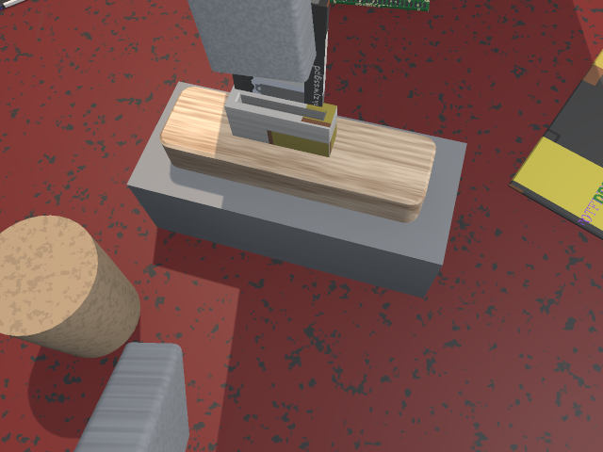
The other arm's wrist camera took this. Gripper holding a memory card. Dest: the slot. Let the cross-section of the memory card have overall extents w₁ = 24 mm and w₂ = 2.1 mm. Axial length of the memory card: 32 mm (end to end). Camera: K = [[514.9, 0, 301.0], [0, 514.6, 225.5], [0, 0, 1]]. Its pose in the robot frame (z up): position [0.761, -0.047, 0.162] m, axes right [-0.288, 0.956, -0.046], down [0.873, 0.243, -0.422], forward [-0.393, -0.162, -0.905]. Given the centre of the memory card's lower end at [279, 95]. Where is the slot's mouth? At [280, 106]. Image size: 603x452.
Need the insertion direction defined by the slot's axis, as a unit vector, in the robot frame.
[0.00, 0.00, -1.00]
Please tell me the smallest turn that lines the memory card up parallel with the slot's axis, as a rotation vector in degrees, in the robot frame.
[2, 2, 0]
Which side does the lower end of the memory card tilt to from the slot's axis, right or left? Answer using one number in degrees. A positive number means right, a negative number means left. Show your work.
Lower end at [279, 95]
10 mm back along its center line: [277, 68]
If it were straight, that would be at [275, 69]
The difference has a component of 1.9 px right
At about 4.04 px/mm, that's 1.9 / 4.04 = 0.5 mm
Its back end leans asin(0.5 / 10) = 3° that way, so its lower end points left
Answer: -3
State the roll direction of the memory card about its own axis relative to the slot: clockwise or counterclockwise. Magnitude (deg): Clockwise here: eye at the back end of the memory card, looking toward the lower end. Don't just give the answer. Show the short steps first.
Across its lower end, its midline runs from [236, 86] to [323, 104]
Matched to the slot, that would run from [236, 85] to [322, 105]
So it's rolled about 2° counterclockwise
Answer: counterclockwise, 2 degrees
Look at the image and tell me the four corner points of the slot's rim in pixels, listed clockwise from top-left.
[239, 93], [325, 111], [322, 119], [236, 100]
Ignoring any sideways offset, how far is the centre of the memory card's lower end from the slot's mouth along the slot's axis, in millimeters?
4.4 mm
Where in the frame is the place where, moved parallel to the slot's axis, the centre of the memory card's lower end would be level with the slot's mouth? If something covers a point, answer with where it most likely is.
[280, 106]
